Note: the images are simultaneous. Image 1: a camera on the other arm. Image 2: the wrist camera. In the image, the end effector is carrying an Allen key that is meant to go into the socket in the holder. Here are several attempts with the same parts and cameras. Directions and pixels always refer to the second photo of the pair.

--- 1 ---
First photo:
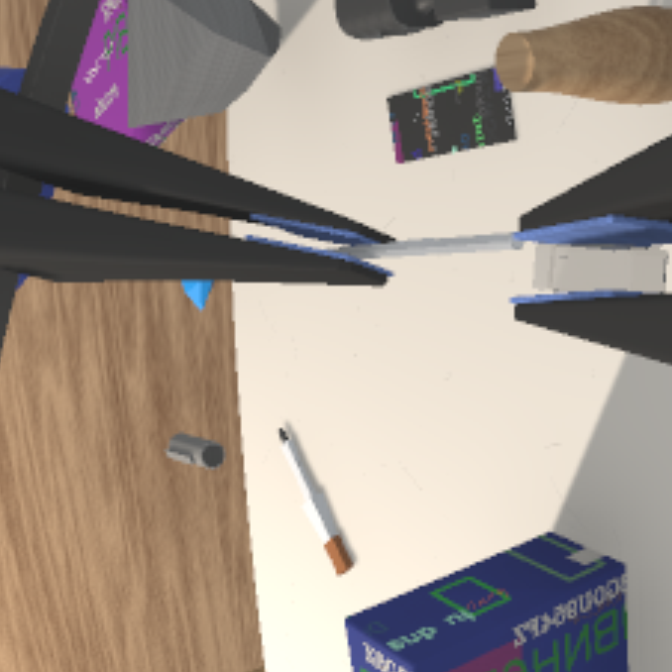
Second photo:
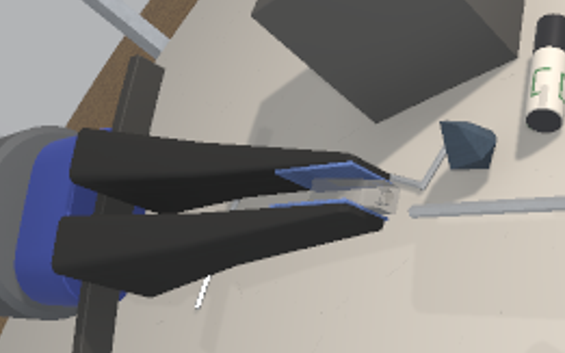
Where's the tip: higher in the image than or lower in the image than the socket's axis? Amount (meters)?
Lower, 0.0031 m

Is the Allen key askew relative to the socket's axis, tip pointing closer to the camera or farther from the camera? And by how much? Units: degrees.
Farther, 5°
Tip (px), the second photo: (411, 211)
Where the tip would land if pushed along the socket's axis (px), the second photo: (381, 210)
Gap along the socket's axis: 0.0090 m

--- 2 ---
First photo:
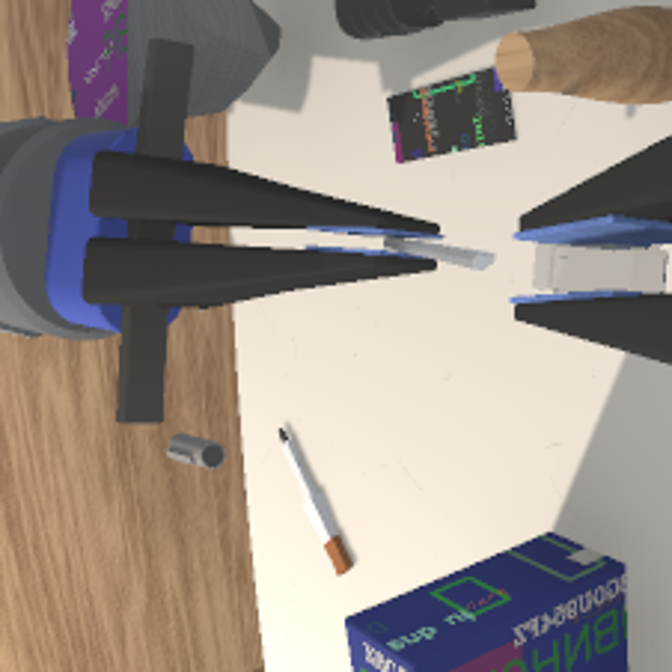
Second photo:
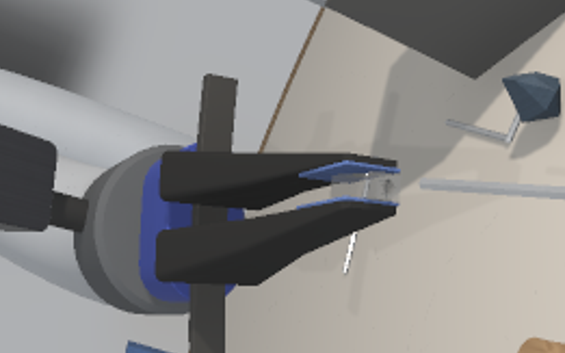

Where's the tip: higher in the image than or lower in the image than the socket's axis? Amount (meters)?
Higher, 0.0004 m

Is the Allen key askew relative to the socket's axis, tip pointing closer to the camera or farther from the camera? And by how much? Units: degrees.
Closer, 8°
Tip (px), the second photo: (422, 183)
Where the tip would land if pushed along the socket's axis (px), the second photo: (378, 185)
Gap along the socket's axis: 0.0187 m

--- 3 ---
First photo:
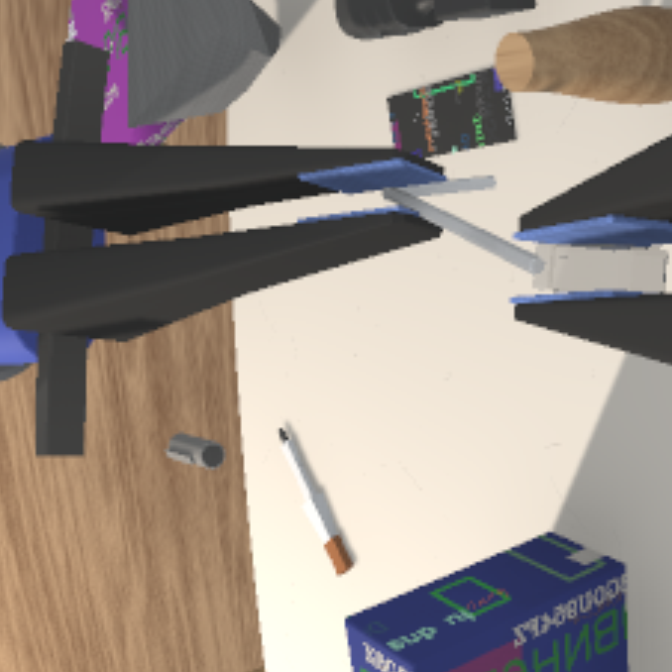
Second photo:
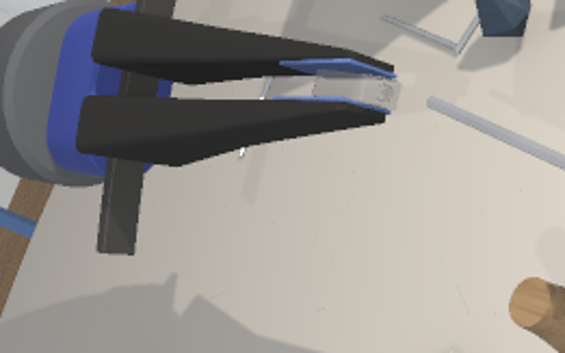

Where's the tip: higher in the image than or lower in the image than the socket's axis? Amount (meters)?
Lower, 0.0004 m

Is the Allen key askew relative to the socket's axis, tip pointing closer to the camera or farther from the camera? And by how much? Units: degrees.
Farther, 2°
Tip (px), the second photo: (430, 101)
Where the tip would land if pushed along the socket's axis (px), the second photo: (396, 96)
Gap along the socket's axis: 0.0107 m

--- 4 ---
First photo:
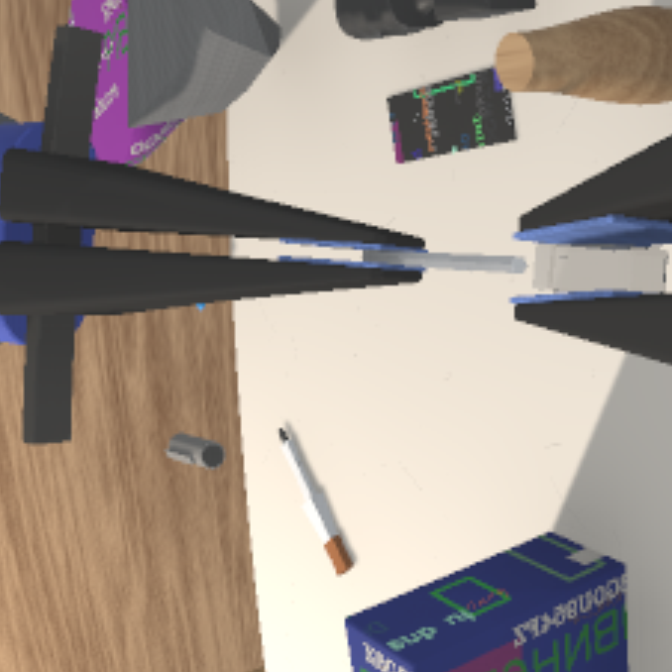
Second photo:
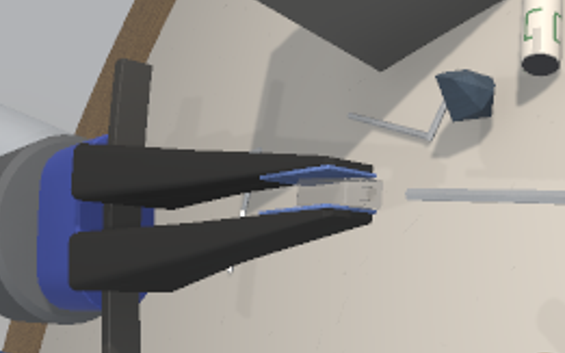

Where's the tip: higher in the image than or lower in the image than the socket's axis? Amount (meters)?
0.0000 m

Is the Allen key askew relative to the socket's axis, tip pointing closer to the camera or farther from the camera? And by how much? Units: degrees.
0°
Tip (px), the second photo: (408, 194)
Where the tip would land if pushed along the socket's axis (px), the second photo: (372, 194)
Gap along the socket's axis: 0.0115 m

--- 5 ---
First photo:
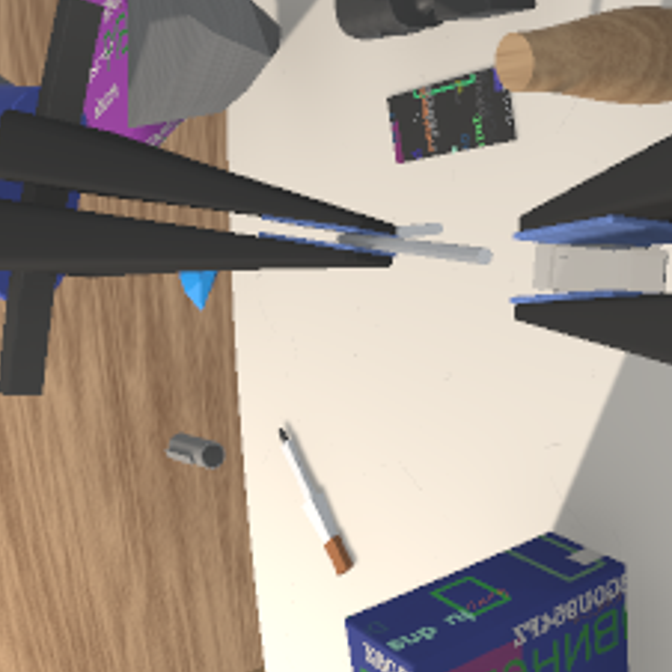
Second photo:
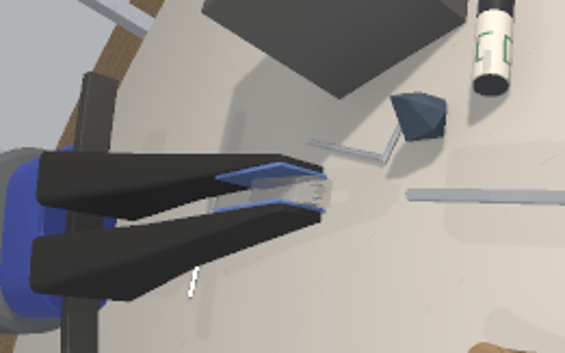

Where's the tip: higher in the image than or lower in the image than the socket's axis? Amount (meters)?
Lower, 0.0014 m

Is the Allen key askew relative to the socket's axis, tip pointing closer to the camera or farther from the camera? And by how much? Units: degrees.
Farther, 2°
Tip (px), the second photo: (408, 194)
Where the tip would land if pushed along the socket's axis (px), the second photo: (324, 197)
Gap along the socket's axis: 0.0267 m
